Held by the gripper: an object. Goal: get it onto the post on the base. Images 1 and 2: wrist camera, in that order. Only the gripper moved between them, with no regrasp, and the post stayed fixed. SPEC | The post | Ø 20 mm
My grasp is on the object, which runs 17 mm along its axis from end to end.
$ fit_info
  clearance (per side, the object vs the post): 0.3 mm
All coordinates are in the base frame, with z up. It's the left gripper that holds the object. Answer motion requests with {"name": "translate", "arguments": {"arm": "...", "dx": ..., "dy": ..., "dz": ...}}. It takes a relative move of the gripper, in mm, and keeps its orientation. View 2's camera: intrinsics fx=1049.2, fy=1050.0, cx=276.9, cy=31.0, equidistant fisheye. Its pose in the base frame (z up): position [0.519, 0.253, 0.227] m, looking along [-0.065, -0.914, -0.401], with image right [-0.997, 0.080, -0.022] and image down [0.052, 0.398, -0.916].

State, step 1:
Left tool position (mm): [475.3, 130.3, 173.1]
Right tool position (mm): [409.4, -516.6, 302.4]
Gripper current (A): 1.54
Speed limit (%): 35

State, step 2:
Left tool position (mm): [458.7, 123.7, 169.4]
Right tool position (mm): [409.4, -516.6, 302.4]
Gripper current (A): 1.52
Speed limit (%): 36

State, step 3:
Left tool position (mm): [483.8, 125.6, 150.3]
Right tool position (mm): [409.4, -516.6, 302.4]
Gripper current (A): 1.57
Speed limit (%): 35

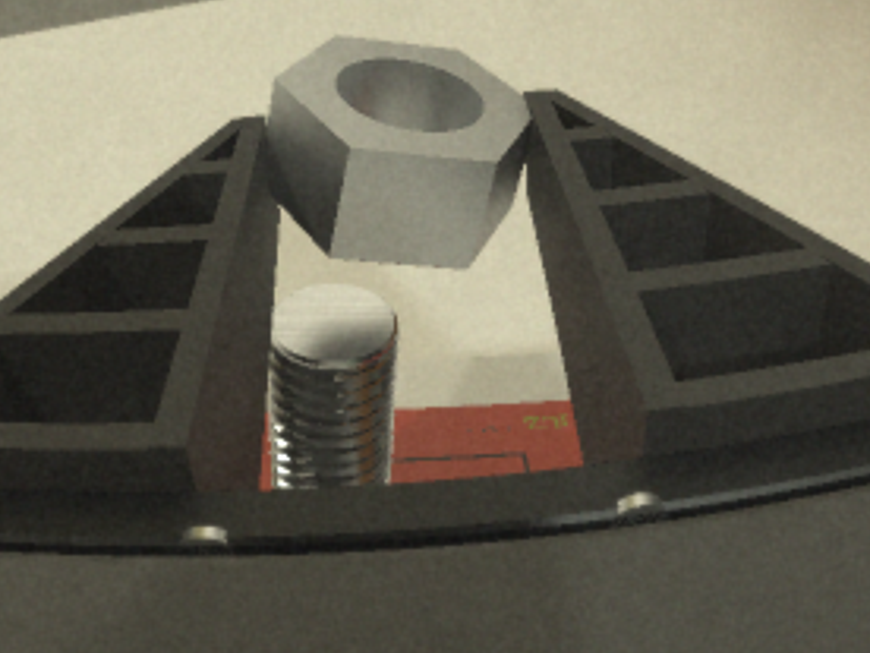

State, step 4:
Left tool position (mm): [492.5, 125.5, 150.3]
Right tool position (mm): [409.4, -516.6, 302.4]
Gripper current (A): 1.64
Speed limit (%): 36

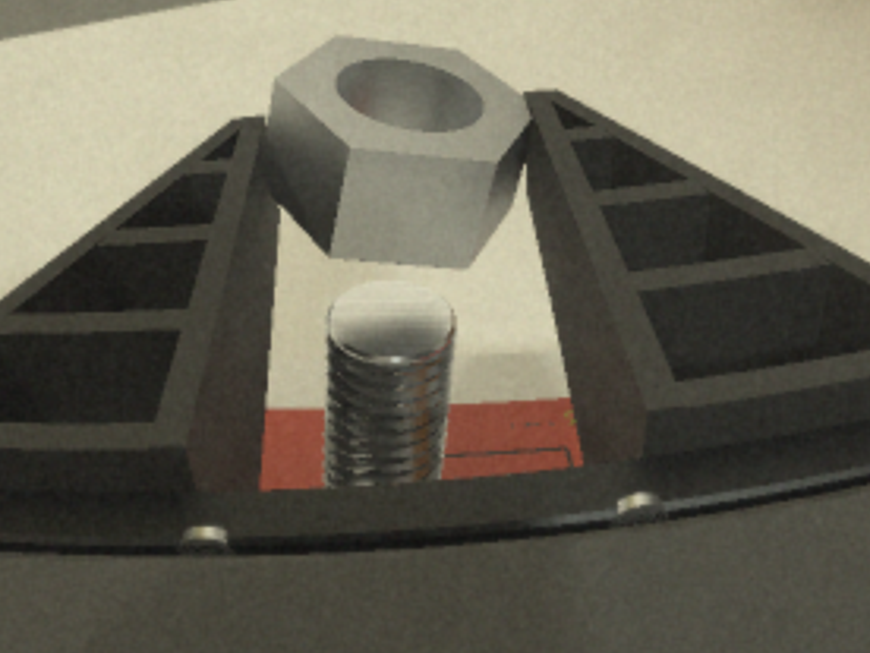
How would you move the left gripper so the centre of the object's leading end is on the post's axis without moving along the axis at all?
{"name": "translate", "arguments": {"arm": "left", "dx": -0.3, "dy": 5.0, "dz": 0.0}}
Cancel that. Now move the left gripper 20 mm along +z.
{"name": "translate", "arguments": {"arm": "left", "dx": 0.0, "dy": 0.0, "dz": 20.0}}
